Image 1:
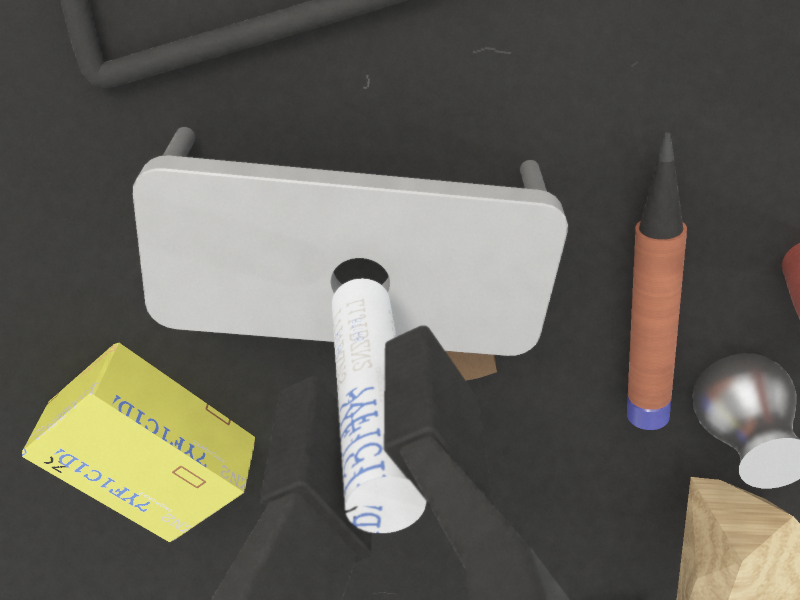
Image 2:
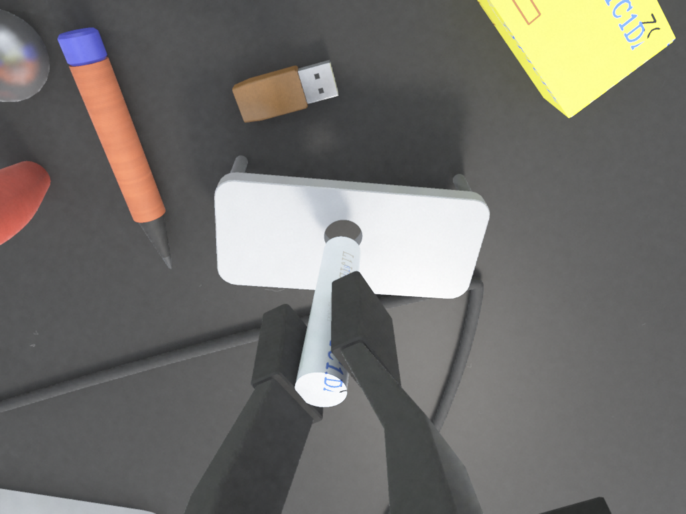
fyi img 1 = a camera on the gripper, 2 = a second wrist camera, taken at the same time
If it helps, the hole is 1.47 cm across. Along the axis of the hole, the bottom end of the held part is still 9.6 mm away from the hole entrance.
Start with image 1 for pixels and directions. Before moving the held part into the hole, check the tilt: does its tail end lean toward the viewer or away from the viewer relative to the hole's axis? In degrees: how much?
Toward, 3°
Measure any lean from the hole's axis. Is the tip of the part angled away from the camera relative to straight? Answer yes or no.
yes
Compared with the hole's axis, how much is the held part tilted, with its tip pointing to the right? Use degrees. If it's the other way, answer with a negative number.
-6
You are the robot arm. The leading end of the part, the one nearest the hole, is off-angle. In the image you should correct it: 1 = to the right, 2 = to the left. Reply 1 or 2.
1
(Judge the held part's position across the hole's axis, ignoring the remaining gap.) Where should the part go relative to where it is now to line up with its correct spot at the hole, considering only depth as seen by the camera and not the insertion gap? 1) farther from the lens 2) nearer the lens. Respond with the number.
1
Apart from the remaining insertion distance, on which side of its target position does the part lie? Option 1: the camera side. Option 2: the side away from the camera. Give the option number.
1
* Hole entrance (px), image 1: [360, 283]
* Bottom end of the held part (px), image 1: [360, 303]
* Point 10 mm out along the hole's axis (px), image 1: [358, 307]
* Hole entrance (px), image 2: [343, 236]
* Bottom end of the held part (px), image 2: [342, 252]
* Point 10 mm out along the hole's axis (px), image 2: [343, 251]
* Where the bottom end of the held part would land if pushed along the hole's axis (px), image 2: [341, 238]
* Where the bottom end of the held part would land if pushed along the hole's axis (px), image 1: [362, 280]
